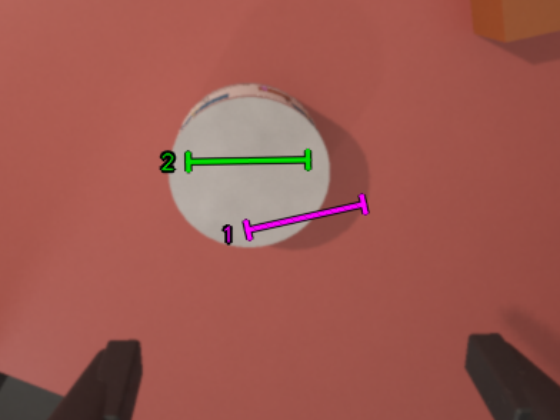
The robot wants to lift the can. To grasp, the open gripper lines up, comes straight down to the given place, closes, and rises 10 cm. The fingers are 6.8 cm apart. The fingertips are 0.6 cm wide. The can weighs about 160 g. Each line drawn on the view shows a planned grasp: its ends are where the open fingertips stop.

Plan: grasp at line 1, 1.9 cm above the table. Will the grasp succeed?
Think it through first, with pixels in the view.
Open fingertips: (247, 230) and (363, 204)
Way in: a finger hits the can at (245, 237).
Answer: No.
